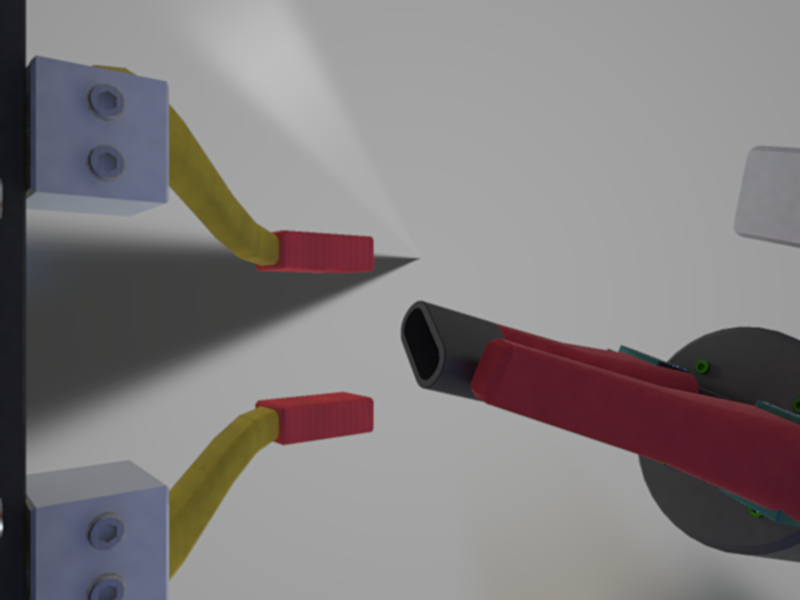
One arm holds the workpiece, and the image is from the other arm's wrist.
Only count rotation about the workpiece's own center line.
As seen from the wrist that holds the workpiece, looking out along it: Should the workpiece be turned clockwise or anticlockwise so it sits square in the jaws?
Clockwise
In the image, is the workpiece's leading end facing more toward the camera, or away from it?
Toward
